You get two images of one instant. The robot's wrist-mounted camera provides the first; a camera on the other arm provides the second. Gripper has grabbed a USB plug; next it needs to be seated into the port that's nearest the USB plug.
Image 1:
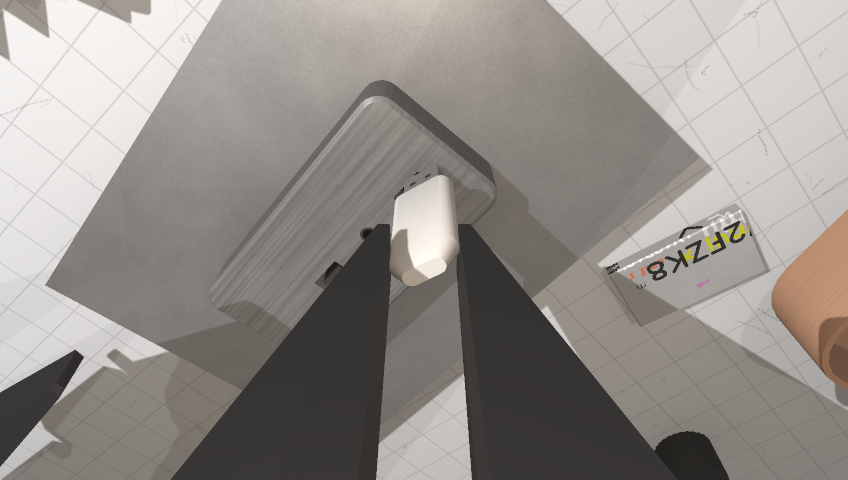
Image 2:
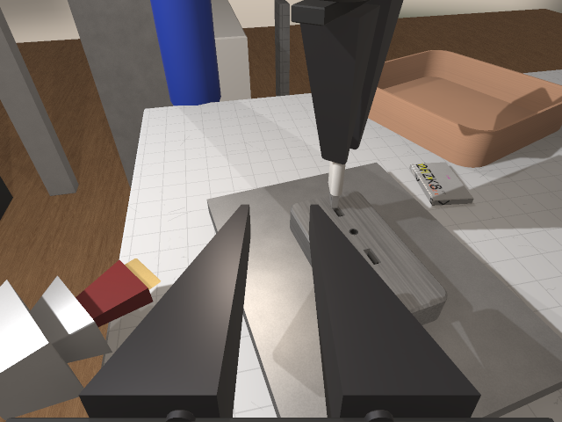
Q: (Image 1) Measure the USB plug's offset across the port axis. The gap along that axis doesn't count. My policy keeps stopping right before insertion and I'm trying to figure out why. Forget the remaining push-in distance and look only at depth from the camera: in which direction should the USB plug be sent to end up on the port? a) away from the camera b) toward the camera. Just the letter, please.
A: a

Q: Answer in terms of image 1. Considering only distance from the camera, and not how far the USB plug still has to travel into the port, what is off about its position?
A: It is too close to the camera

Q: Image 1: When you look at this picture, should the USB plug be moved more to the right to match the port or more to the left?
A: left

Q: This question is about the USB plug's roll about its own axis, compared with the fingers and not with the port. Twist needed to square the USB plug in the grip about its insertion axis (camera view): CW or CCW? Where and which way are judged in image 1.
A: CW

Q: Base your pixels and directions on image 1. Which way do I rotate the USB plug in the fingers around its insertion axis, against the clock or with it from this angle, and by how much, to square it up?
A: With the clock, 31°

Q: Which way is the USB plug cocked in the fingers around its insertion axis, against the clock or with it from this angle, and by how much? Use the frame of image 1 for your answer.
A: Against the clock, 31°

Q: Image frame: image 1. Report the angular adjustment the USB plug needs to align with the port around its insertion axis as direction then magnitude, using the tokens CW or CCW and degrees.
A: CCW 19
